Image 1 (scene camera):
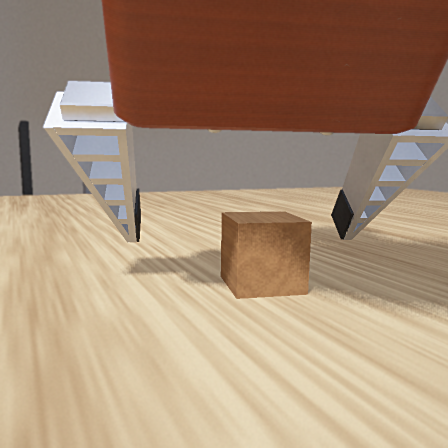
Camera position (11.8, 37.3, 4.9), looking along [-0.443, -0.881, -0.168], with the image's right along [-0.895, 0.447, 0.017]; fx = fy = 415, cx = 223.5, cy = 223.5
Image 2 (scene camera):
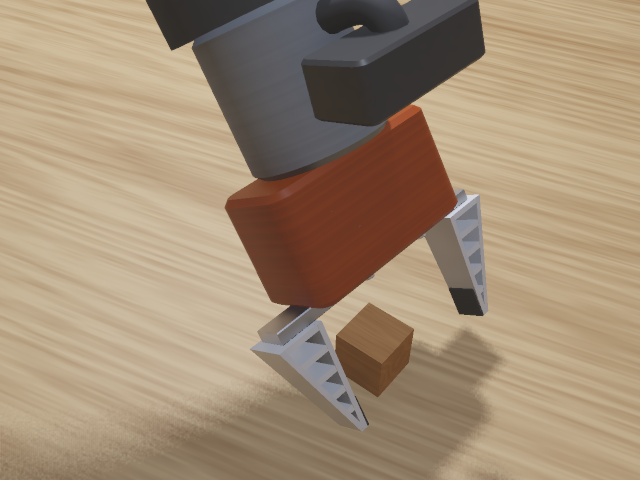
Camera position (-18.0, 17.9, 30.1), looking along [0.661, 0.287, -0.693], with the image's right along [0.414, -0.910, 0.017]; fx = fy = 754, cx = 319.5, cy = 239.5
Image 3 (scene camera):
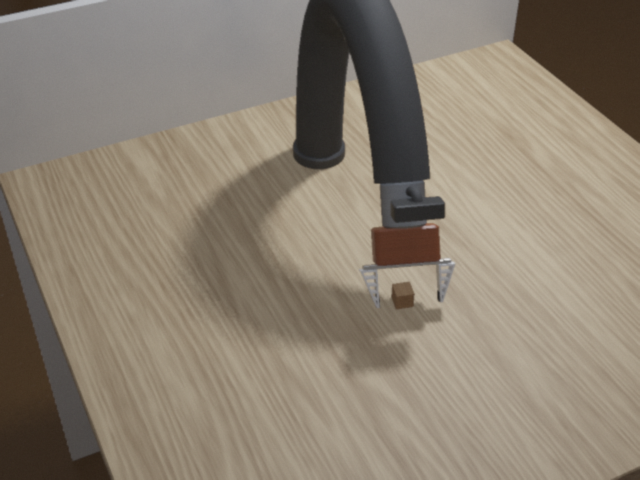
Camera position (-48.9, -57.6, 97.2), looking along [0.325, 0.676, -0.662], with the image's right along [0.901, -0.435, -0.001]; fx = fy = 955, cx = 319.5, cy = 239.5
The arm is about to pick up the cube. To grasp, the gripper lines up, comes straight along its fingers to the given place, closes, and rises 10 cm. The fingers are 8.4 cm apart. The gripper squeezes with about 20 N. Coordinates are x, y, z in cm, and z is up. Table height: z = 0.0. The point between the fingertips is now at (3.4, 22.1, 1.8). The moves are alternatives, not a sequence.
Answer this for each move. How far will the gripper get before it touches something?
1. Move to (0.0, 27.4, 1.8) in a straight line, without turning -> About 4.3 cm
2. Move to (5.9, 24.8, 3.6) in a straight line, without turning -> All the way
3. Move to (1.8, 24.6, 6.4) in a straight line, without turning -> All the way
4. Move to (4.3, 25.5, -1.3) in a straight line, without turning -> About 2.1 cm
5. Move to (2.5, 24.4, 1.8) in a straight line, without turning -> All the way
